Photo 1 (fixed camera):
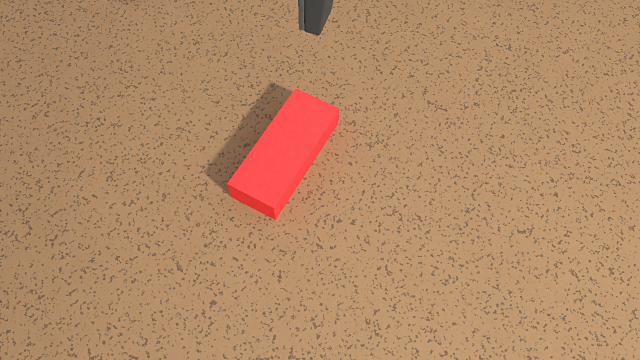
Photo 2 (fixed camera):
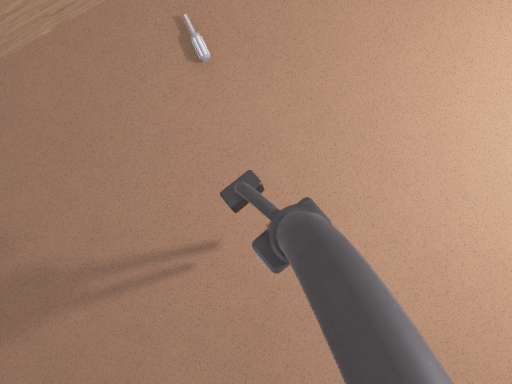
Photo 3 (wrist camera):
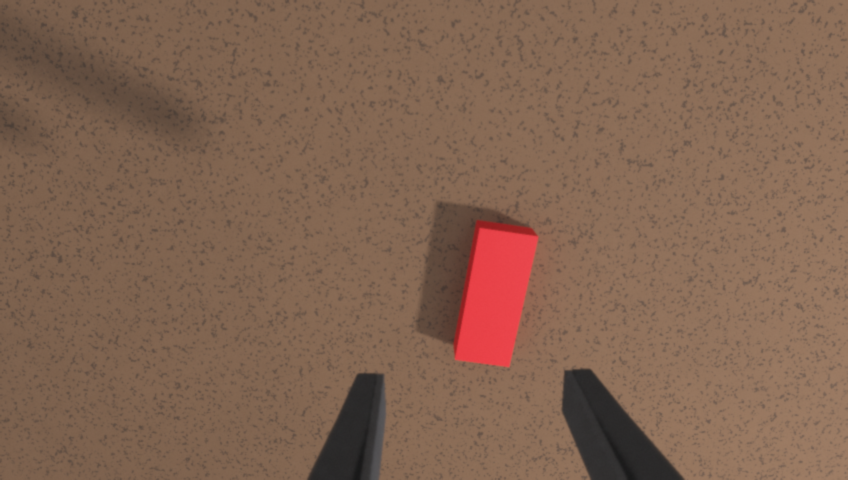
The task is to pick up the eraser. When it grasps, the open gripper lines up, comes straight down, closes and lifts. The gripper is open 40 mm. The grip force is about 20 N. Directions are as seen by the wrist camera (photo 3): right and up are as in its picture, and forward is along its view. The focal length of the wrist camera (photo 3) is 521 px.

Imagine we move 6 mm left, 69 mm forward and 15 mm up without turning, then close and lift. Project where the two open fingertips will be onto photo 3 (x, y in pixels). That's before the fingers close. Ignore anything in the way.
[382, 296] and [494, 294]

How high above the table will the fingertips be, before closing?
6 mm

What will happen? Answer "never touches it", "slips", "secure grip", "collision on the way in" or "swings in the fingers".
collision on the way in

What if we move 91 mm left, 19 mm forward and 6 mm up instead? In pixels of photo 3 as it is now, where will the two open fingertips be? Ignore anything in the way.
[44, 351] and [196, 348]

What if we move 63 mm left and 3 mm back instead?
[98, 398] and [280, 394]
